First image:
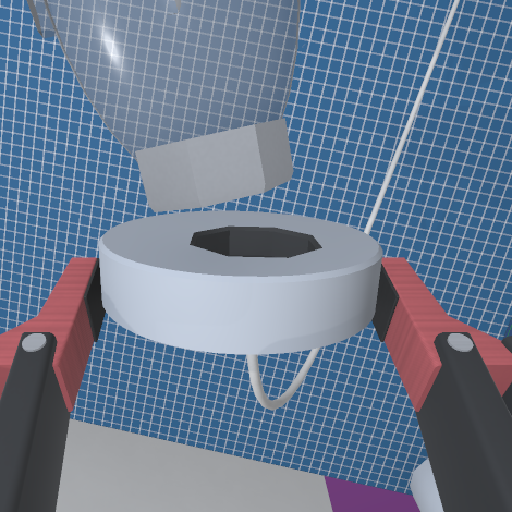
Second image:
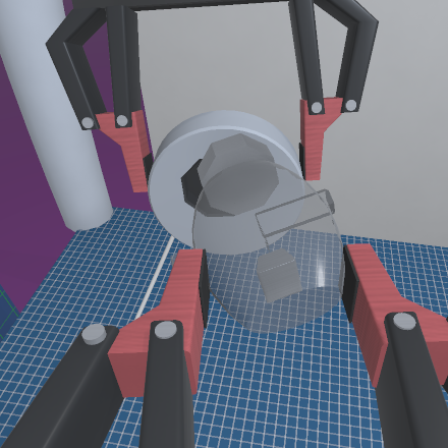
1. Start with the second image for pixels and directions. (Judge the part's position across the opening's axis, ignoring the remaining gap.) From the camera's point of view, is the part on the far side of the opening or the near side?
The near side
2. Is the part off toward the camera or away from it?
toward
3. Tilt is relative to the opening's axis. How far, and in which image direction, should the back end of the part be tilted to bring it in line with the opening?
12.8° to the left
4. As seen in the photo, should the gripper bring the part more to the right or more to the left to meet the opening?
It should bring it more to the left.
